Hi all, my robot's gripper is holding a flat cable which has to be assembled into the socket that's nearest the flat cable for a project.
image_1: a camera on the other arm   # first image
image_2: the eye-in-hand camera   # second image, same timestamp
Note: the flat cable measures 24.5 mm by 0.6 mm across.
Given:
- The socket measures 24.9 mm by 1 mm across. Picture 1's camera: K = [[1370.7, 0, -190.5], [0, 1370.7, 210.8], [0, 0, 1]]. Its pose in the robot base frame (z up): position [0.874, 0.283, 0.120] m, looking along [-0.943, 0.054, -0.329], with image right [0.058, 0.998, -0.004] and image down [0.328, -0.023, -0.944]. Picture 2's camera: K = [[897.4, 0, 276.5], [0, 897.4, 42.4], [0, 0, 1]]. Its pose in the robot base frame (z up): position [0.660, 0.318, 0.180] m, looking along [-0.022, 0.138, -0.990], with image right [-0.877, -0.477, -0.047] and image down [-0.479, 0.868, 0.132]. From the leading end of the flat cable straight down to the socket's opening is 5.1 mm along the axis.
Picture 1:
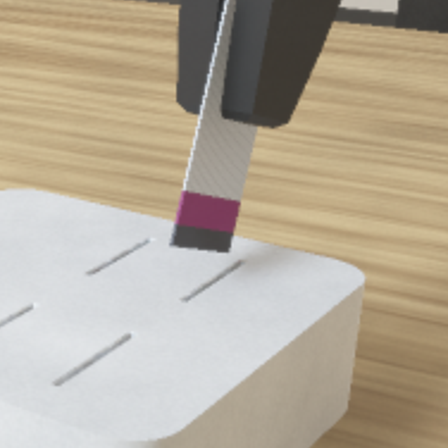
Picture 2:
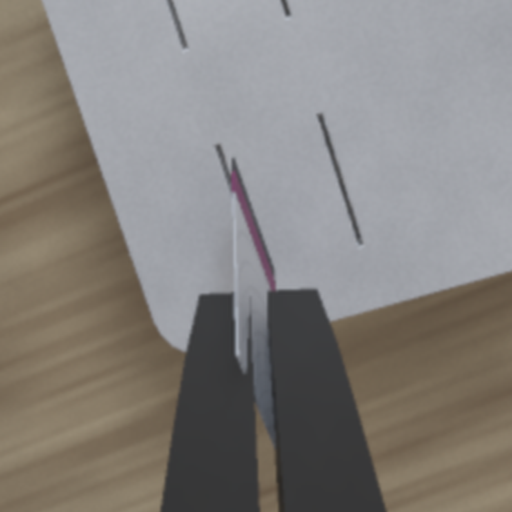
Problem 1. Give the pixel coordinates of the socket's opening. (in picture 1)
(214, 279)
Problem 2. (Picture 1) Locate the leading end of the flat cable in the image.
(200, 249)
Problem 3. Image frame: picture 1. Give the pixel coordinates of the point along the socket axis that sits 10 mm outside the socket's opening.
(219, 228)
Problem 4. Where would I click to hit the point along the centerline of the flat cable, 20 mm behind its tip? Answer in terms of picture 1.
(225, 141)
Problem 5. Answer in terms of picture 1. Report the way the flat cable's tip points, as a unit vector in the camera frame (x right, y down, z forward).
[-0.20, 0.98, 0.08]
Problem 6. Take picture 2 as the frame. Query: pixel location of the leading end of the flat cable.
(253, 214)
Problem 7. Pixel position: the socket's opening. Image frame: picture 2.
(238, 210)
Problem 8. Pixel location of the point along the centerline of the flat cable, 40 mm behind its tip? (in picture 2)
(263, 397)
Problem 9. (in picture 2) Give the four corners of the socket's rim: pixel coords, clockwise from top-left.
(214, 146), (219, 145), (262, 273), (257, 275)
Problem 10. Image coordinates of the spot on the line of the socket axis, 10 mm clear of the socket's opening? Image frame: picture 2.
(233, 229)
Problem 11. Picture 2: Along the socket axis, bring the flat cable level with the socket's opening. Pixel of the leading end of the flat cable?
(255, 205)
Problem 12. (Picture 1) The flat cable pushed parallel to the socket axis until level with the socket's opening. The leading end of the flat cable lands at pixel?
(197, 275)
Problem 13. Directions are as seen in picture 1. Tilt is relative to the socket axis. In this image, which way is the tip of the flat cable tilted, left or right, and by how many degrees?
Left, 7.1 degrees
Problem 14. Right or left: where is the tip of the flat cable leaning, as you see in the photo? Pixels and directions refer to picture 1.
left
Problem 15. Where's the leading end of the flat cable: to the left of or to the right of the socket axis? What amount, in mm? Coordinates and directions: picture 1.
left, 2.9 mm
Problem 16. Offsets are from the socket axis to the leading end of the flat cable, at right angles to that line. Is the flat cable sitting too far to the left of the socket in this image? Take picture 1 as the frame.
Yes
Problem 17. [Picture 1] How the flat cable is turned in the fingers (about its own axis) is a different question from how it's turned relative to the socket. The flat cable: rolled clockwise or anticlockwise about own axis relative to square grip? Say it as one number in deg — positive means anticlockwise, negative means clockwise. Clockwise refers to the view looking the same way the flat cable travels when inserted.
15.0
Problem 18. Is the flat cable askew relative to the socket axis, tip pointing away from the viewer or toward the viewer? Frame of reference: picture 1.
toward
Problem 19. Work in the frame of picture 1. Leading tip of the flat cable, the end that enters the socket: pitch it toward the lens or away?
Away
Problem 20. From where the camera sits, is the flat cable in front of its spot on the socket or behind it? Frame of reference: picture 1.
behind
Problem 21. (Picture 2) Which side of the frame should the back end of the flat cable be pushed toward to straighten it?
Left
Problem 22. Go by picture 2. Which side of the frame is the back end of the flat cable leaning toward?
Right
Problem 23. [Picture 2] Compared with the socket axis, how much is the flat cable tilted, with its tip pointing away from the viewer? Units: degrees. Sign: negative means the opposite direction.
-16.0
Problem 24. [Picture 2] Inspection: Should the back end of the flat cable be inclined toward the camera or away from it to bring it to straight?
The back end should be inclined 16.0° toward the camera.
